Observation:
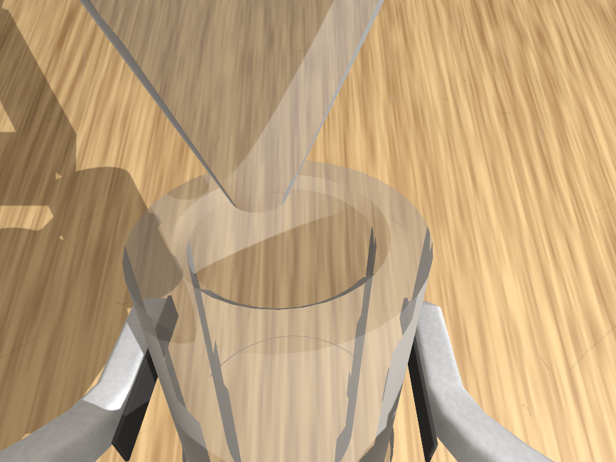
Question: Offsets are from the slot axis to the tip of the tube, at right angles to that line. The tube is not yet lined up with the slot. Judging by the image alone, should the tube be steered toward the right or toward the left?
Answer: Toward the right
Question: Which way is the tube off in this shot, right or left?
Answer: It's off to the left.
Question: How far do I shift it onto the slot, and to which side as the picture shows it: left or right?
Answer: 3.2 mm to the right
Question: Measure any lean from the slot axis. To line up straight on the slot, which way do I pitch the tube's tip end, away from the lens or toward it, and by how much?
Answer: Toward the lens, 3°
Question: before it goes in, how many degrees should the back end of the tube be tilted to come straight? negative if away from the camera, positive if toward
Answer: -3°
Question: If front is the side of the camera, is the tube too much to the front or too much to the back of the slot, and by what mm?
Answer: Too much to the front, 8.1 mm.
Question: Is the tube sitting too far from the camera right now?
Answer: No
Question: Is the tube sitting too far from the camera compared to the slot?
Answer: No
